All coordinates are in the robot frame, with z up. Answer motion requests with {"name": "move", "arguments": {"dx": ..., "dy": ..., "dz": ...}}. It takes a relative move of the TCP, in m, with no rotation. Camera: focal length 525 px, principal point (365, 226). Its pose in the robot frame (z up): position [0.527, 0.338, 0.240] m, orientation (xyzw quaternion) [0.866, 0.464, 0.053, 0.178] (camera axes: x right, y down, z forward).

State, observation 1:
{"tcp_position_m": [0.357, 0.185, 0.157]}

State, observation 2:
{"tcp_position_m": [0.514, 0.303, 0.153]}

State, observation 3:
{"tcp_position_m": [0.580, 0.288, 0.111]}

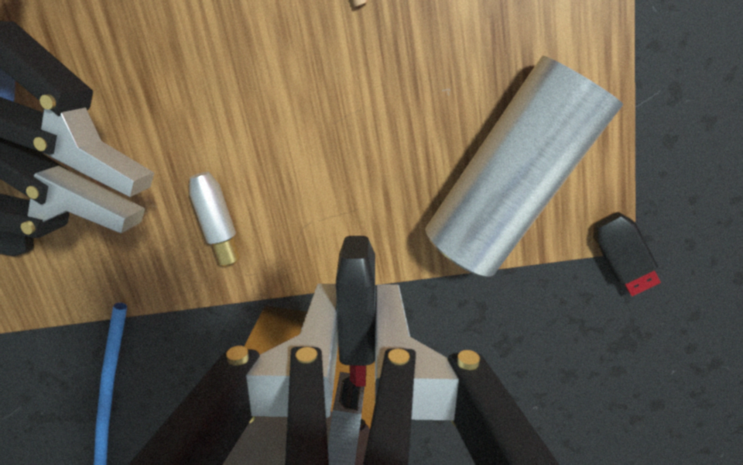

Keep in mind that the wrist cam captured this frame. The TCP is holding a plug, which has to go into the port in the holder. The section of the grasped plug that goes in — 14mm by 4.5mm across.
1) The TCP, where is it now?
[0.580, 0.288, 0.111]
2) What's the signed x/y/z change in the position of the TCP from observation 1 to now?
[0.223, 0.103, -0.046]
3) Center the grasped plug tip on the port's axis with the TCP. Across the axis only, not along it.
{"name": "move", "arguments": {"dx": -0.001, "dy": -0.001, "dz": -0.003}}
